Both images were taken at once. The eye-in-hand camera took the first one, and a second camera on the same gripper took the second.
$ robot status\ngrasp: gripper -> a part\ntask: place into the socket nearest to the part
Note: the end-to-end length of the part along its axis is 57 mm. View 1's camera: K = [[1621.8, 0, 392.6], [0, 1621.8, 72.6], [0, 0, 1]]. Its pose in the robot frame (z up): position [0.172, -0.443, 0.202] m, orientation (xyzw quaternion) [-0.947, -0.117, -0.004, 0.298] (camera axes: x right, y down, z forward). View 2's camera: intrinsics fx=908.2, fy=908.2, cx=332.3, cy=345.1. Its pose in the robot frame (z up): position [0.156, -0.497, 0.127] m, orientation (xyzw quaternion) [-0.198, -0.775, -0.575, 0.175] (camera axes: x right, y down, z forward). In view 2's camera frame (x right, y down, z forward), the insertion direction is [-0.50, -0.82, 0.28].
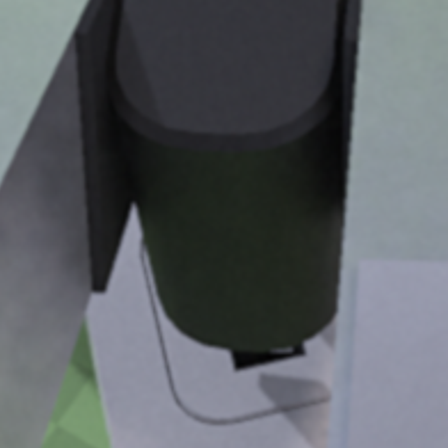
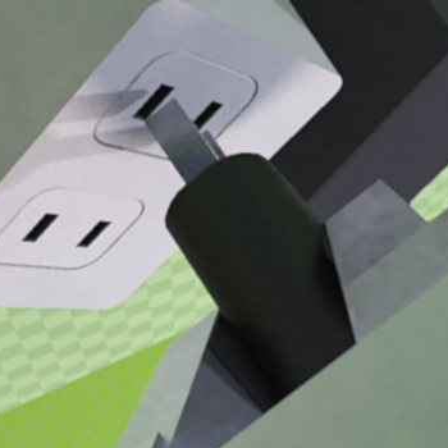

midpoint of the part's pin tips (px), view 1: (267, 291)
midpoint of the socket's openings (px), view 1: (253, 298)
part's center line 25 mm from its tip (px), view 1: (254, 177)
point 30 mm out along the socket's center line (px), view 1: (256, 156)
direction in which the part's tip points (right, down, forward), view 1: [-0.02, 0.55, 0.84]
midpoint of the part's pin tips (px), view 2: (178, 126)
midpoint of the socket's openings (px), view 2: (179, 110)
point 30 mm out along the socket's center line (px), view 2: (265, 253)
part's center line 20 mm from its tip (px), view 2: (239, 215)
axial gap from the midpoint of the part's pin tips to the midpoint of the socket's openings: 2.5 mm
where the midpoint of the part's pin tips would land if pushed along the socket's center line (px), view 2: (171, 115)
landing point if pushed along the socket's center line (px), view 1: (267, 301)
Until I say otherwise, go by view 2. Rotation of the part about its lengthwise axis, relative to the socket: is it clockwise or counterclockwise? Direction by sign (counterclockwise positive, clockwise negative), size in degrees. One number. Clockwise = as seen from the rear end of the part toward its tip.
-18
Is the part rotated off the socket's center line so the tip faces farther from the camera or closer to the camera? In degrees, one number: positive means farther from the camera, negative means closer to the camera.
2
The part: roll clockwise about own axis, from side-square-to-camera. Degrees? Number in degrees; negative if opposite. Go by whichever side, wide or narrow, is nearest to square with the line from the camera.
-8
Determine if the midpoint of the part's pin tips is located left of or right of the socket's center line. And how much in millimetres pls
1.5 mm left
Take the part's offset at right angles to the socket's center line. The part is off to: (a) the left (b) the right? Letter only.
a
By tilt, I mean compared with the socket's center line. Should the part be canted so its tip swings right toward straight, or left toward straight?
Right
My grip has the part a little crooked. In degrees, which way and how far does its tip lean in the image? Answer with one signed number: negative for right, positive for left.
3°
